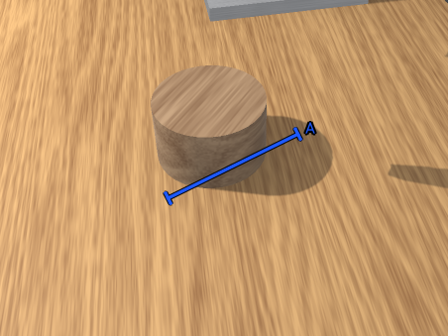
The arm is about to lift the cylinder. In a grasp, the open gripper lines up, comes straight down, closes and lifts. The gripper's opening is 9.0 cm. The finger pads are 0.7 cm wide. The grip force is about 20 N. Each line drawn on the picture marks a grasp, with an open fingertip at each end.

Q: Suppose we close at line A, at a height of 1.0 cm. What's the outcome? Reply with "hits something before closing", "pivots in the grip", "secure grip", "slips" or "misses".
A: slips
